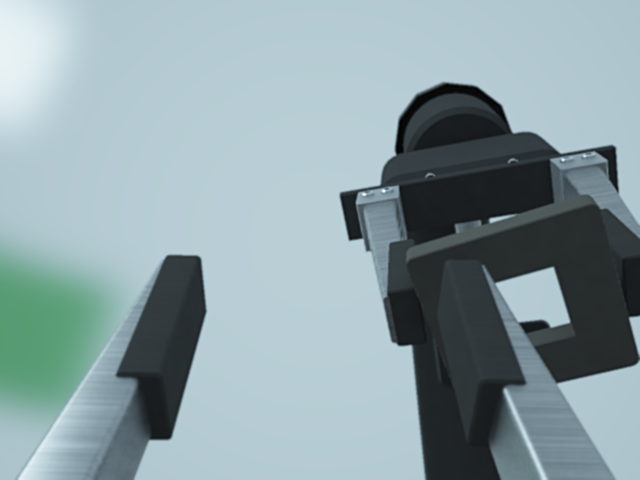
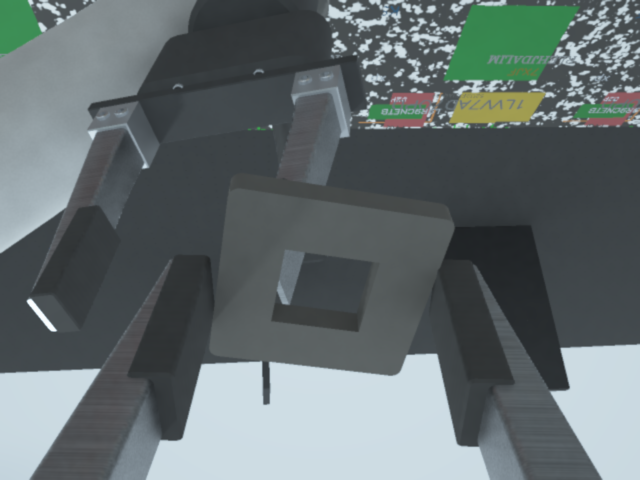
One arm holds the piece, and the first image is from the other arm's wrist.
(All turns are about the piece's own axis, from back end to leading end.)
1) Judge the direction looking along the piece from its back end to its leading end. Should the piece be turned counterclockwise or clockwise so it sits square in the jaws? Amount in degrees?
10 deg counterclockwise
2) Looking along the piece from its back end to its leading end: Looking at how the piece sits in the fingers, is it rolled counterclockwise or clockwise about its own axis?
Clockwise
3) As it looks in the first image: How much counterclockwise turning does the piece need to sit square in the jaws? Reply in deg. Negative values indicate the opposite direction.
-10
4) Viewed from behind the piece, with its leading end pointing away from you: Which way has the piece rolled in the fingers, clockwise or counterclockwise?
Clockwise
